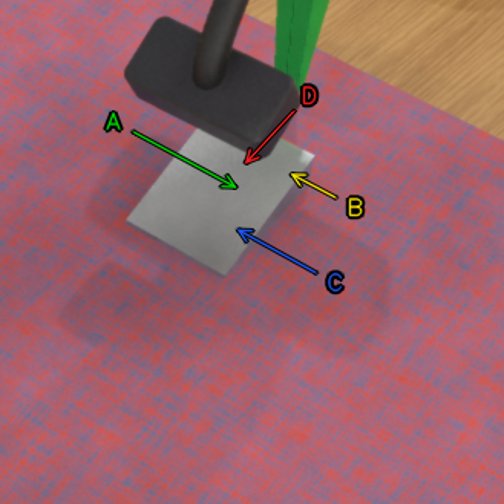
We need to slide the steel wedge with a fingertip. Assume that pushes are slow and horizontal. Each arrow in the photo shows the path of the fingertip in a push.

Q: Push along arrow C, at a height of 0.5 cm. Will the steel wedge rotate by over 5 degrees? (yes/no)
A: yes
